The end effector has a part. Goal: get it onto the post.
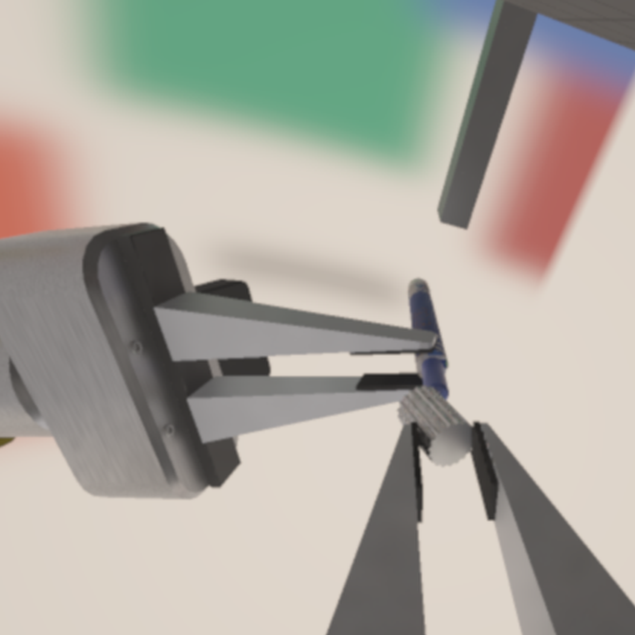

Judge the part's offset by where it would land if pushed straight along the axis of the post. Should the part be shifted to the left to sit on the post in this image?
No
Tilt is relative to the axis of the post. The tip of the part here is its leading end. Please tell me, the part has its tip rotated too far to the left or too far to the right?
Too far to the left.
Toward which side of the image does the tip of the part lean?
Left
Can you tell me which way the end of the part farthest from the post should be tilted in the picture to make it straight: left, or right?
Left
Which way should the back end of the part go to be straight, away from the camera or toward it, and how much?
Toward the camera, 9 degrees.
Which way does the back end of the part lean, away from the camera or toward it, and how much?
Away from the camera, 9 degrees.
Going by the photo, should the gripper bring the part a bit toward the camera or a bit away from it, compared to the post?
A bit toward the camera, 1.6 mm.
